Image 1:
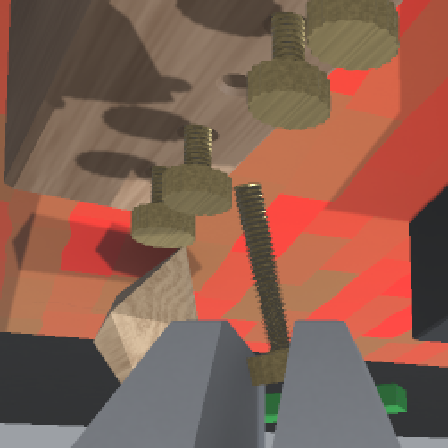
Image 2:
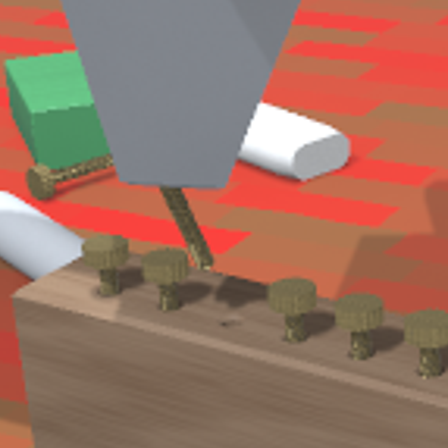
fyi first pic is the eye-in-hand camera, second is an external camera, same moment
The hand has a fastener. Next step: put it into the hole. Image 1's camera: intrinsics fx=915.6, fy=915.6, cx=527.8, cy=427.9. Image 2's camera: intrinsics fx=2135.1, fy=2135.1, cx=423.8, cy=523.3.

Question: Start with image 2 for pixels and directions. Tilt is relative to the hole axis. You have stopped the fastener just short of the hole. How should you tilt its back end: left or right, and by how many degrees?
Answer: Right, 17°
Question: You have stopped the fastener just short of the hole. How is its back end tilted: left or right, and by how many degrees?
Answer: Left, 17°
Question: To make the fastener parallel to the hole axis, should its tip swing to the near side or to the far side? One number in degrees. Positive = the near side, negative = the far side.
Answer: 6
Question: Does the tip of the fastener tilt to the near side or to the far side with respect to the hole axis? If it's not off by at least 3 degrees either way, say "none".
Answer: Far side
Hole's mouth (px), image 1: (238, 85)
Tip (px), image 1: (247, 185)
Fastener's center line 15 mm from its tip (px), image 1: (277, 331)
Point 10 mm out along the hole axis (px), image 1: (239, 180)
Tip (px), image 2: (206, 265)
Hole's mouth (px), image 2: (231, 321)
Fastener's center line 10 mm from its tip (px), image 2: (180, 210)
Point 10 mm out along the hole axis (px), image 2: (225, 260)
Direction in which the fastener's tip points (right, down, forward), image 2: [0.32, 0.74, 0.59]
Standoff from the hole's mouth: 9.3 mm
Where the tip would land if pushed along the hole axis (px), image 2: (212, 322)
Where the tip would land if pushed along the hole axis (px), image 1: (246, 100)
